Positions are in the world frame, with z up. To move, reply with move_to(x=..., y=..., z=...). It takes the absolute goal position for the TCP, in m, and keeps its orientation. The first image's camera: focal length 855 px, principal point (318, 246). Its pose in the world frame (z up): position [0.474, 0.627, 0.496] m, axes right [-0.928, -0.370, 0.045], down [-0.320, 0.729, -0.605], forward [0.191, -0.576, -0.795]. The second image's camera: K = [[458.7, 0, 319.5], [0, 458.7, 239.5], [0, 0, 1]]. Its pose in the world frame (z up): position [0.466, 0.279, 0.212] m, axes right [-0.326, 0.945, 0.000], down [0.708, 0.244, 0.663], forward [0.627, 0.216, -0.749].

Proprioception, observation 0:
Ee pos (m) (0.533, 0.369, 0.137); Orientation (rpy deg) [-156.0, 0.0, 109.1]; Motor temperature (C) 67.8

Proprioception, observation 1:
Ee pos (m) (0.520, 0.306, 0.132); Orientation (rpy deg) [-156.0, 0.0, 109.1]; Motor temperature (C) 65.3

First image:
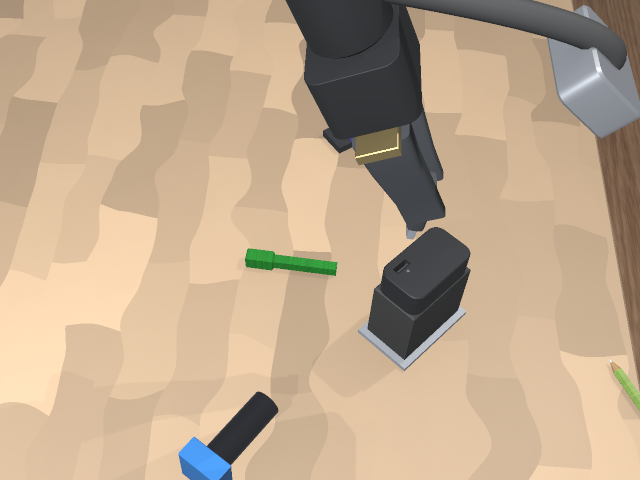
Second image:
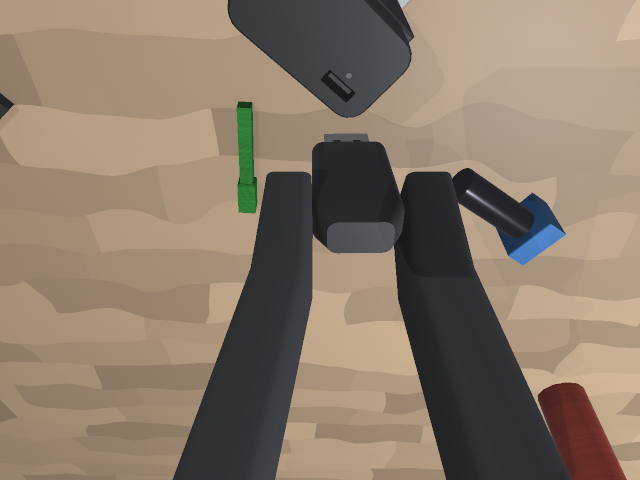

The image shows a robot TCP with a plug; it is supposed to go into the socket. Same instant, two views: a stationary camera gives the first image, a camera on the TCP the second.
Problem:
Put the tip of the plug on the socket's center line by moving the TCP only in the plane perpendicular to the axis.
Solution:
move_to(x=0.520, y=0.305, z=0.132)

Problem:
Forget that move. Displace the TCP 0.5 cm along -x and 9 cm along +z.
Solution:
move_to(x=0.515, y=0.306, z=0.222)

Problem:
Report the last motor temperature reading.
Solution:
65.3 C
